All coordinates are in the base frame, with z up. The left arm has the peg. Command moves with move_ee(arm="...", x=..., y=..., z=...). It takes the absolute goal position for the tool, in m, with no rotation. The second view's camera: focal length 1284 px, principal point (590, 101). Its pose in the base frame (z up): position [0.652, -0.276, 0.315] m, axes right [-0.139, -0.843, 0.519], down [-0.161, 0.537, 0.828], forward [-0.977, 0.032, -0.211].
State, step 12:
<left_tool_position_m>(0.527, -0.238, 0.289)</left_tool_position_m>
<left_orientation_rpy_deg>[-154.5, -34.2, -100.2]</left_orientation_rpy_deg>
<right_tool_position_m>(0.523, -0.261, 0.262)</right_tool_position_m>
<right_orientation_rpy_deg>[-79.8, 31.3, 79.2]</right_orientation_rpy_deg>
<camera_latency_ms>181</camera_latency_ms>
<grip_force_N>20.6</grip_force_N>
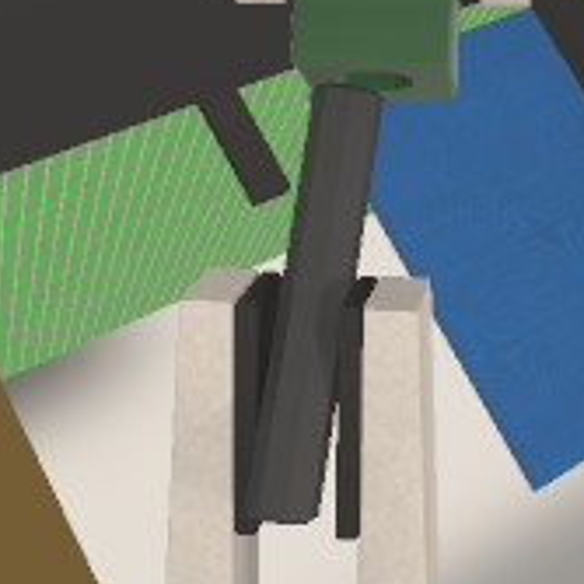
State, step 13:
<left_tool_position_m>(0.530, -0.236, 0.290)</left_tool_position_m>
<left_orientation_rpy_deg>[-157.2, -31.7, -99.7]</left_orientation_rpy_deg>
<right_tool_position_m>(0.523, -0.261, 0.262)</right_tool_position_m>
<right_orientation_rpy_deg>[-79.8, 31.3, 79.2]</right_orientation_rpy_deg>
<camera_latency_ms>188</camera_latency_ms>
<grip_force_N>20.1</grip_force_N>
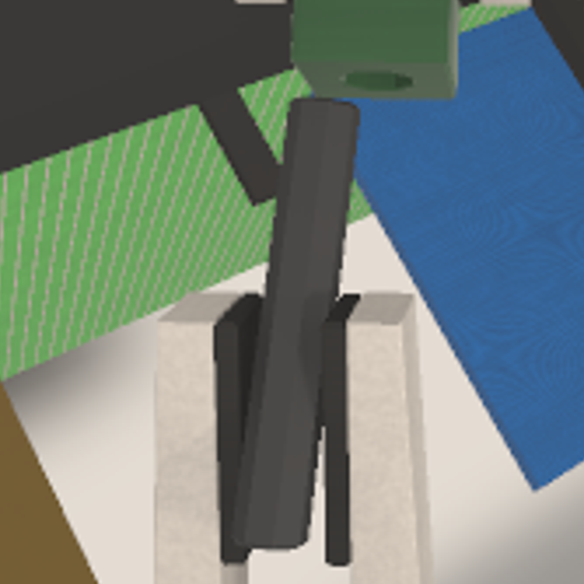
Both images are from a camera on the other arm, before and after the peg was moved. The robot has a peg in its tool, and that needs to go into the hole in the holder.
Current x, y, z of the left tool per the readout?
(0.530, -0.236, 0.290)
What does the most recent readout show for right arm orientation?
[-79.8, 31.3, 79.2]
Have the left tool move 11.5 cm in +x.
move_ee(arm="left", x=0.645, y=-0.236, z=0.290)
